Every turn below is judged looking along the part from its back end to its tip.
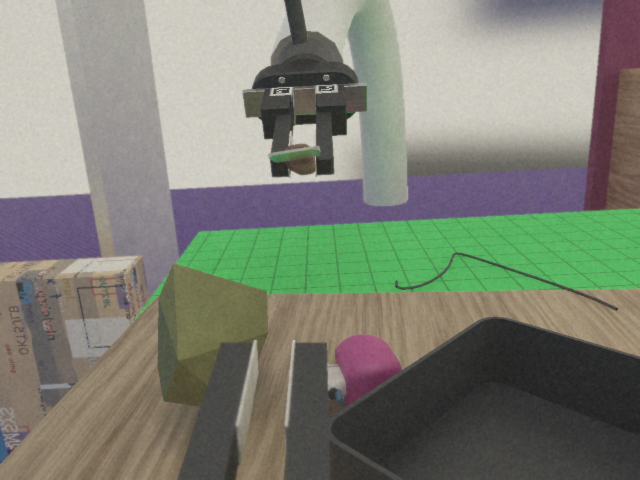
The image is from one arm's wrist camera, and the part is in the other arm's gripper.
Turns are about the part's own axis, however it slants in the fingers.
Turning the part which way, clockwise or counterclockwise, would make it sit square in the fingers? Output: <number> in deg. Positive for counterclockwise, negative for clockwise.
5.9
